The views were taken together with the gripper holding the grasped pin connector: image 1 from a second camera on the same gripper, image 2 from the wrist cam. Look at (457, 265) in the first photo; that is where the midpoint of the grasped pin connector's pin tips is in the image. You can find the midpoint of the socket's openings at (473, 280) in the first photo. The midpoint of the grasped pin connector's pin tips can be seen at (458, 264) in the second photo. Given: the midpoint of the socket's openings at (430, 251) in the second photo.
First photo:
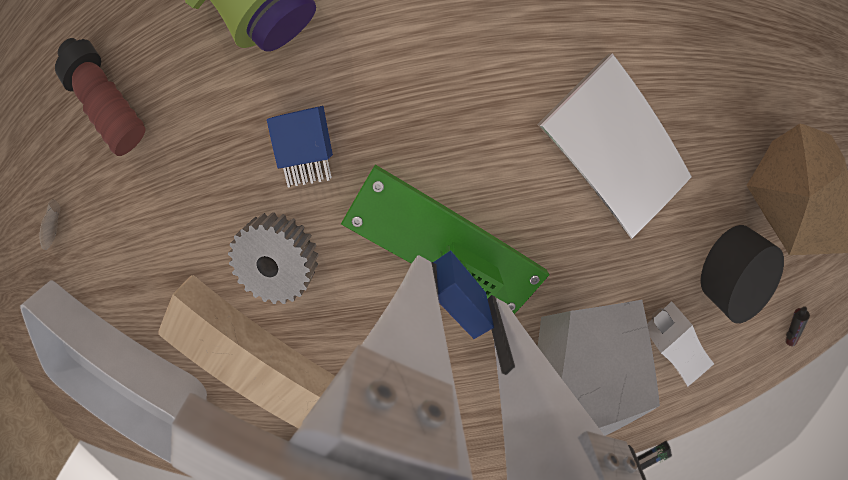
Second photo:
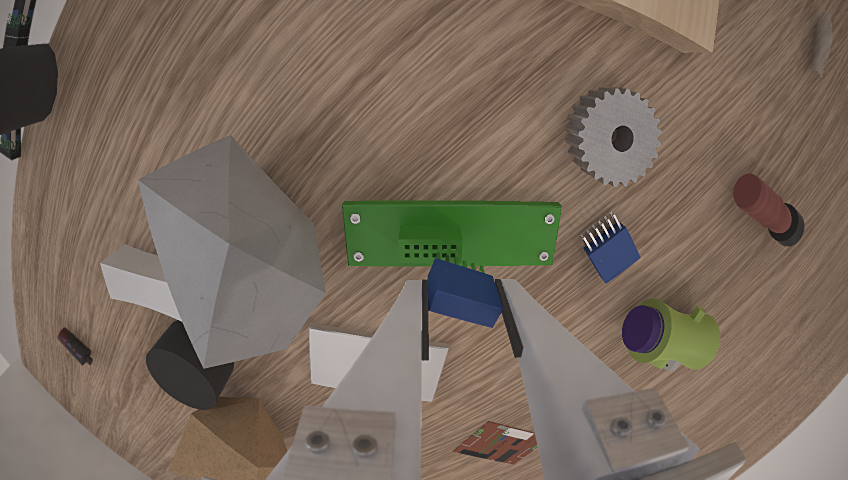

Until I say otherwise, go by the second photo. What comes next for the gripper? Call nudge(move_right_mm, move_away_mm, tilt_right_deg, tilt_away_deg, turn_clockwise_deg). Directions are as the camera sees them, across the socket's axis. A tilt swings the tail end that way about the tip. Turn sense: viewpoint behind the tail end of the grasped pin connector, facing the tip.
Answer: nudge(-10.0, -5.0, 0, 0, -20)
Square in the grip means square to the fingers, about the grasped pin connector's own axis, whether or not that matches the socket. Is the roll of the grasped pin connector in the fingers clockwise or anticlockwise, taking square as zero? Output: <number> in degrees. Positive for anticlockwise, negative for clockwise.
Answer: -20
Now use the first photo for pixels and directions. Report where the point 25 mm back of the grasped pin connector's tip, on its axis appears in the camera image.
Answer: (463, 304)
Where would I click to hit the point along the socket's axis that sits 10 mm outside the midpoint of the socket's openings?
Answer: (476, 294)
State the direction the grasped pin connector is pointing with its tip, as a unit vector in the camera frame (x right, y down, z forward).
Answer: [0.00, -0.43, 0.91]
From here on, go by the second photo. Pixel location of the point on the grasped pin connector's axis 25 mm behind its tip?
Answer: (464, 302)
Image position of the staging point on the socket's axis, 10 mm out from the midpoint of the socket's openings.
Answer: (430, 264)
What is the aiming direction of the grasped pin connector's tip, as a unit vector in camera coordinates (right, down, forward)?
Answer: [0.00, -0.41, 0.91]
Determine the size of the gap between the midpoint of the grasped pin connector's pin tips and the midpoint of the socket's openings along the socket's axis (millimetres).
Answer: 3.0 mm
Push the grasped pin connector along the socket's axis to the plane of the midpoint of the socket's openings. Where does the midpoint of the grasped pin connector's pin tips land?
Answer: (457, 260)
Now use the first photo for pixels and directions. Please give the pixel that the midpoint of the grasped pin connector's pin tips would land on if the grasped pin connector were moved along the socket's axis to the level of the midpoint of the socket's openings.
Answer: (457, 261)
